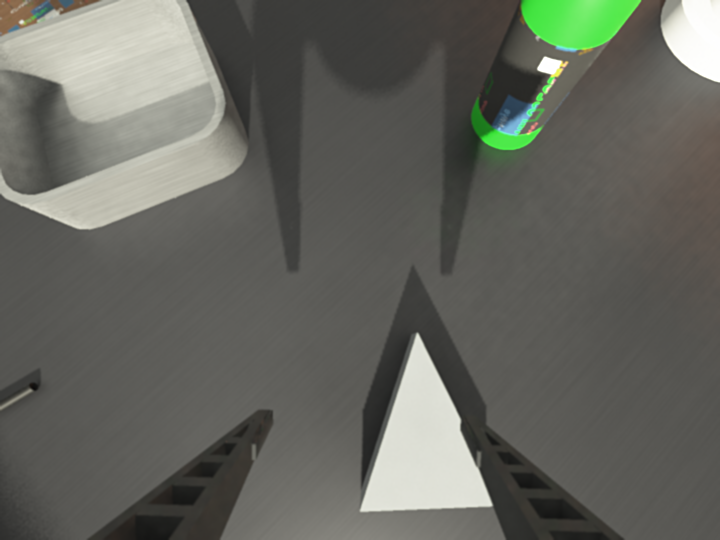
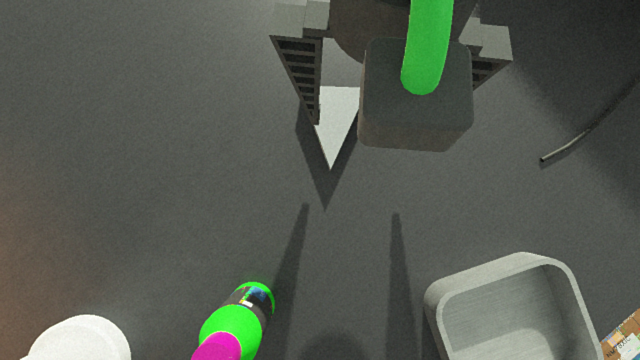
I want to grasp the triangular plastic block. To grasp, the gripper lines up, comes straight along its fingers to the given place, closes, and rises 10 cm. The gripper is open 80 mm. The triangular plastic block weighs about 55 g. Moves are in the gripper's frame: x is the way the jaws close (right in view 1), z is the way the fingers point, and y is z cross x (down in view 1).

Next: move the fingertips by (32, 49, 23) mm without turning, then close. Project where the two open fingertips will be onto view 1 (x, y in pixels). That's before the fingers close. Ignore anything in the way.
(348, 484) and (506, 490)

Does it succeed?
Yes.

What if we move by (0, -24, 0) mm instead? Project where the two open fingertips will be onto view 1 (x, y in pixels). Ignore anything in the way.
(272, 363) and (463, 368)

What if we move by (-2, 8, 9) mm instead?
(274, 424) and (450, 429)

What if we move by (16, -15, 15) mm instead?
(315, 369) and (487, 374)

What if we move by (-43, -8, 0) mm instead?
(175, 396) and (360, 402)

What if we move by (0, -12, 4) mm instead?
(275, 386) and (458, 391)
